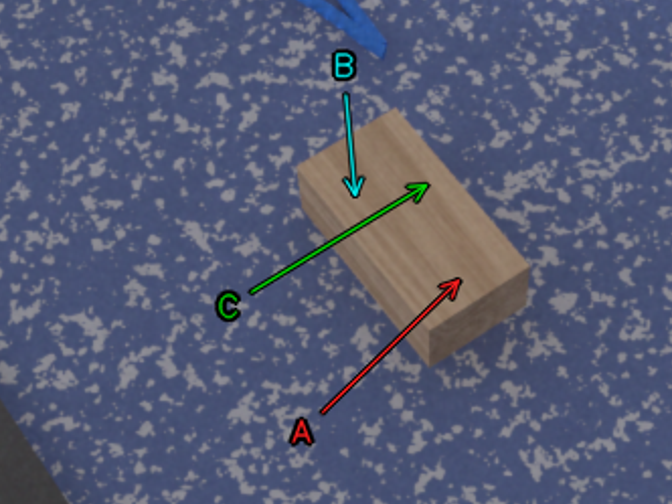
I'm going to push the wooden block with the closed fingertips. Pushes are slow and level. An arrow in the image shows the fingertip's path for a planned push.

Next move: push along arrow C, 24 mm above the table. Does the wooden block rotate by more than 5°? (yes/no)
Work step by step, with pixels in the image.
The push goes from (251, 291) to (426, 185).
In the image, it goes mostly right.
The center of mass is at (412, 236). Projected to the push's height, it's at (411, 224).
The push's line passes above the center of mass.
Pushing right, above the center of mass, turns it clockwise.
Answer: yes
